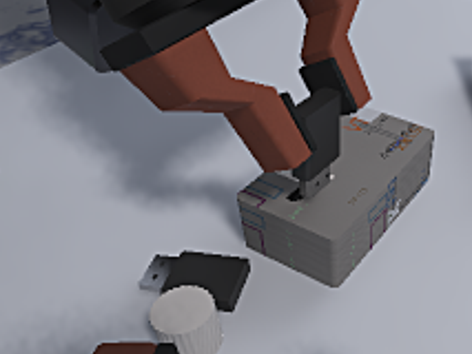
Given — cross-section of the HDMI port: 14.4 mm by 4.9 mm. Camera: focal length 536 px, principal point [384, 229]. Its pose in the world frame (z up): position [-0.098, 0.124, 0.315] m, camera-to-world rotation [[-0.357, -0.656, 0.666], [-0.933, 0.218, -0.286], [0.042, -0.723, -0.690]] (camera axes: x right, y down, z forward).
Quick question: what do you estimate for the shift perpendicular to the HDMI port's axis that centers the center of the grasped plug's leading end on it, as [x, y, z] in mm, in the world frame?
[4.2, 4.1, 0.0]
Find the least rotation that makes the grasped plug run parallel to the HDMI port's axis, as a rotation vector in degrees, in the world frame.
[-2, -2, 0]
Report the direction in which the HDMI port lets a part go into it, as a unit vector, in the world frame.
[0.00, 0.00, -1.00]
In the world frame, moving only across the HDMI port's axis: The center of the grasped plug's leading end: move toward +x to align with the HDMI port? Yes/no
Yes
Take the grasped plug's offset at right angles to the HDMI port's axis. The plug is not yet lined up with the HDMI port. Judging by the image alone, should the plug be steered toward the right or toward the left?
Toward the left
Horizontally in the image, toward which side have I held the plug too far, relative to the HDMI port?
The right.
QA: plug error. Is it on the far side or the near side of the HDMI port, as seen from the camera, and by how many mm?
Near side, 3 mm
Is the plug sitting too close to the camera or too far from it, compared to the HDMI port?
Too close
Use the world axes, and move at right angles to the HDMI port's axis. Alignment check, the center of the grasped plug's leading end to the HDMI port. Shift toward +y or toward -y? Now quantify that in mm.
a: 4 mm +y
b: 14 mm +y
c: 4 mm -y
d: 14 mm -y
a
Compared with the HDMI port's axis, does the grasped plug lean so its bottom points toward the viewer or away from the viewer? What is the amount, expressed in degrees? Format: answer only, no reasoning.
2.1° toward
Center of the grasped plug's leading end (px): [317, 187]
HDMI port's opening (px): [303, 190]
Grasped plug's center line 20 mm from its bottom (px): [316, 137]
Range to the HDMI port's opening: 19.4 cm
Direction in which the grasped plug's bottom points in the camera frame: [-0.07, 0.75, 0.66]
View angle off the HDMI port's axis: 50.7°
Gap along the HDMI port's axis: 4 mm
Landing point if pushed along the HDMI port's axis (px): [317, 194]
